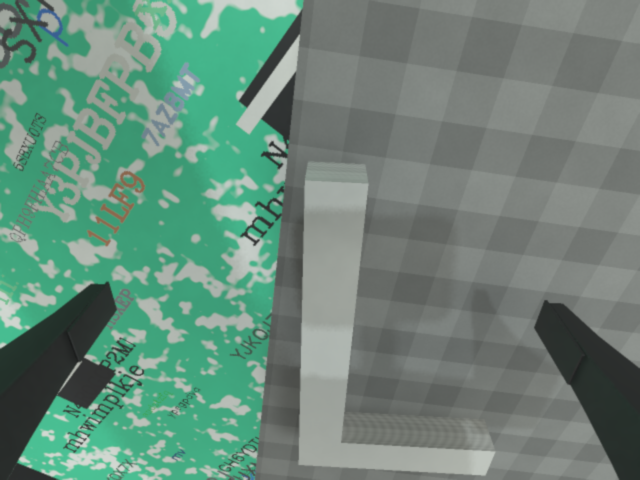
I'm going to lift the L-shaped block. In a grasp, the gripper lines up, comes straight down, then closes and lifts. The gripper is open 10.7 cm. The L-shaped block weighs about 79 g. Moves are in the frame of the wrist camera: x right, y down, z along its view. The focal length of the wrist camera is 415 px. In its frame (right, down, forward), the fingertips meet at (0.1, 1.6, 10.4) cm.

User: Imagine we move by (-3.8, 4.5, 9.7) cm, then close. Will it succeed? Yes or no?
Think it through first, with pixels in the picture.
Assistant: Open fingertips: (133, 361) and (353, 371)
Their height above the table: 0.3 cm
Way in: clear.
The fingers overlap it by 1.5 cm from their tips.
Width at the pads: 2.0 cm
Once gripped, the pads press on it head-on.
Weight: about 79 g
Center of mass: (357, 378), 1.6 cm horizontally from the middle of where it's gripped
The pads can hold that.
Answer: Yes
